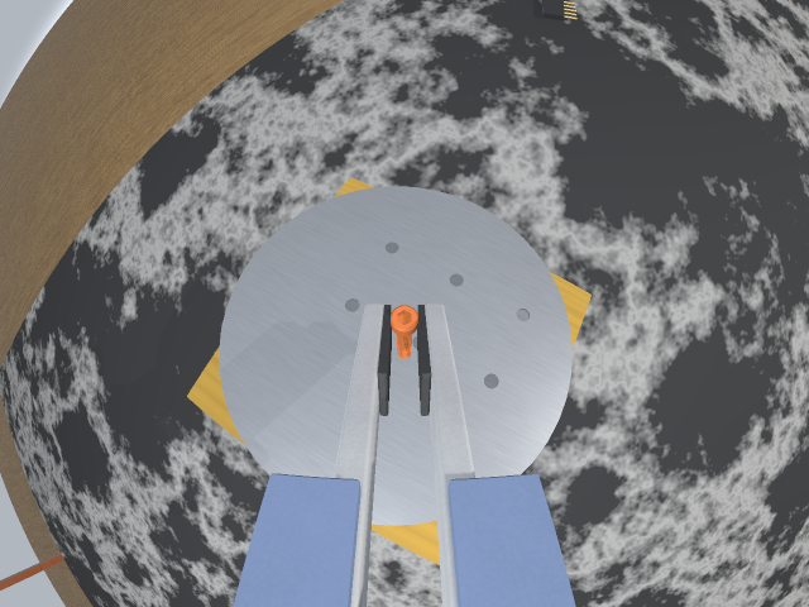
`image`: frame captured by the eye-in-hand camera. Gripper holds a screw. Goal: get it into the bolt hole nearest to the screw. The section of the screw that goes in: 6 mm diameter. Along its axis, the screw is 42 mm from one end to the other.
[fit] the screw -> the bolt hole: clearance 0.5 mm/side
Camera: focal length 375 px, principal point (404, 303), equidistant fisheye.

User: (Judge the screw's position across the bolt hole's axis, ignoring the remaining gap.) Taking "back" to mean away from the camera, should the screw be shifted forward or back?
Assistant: back
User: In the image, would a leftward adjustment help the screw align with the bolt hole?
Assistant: No
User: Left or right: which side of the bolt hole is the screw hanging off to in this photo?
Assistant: left
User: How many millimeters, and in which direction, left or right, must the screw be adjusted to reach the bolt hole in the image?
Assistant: 6.6 mm, right
